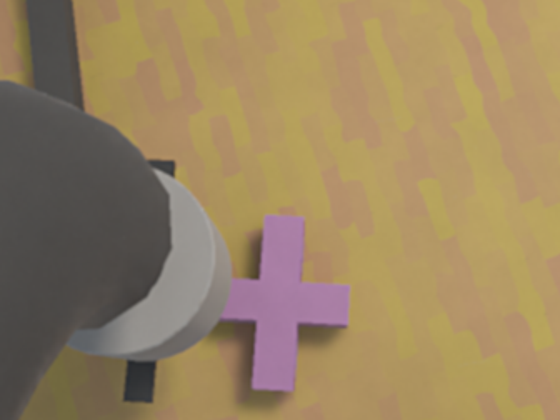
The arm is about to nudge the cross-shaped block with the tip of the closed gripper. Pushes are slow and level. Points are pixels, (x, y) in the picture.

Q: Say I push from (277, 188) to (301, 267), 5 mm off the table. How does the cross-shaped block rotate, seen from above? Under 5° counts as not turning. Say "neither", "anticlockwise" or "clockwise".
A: clockwise
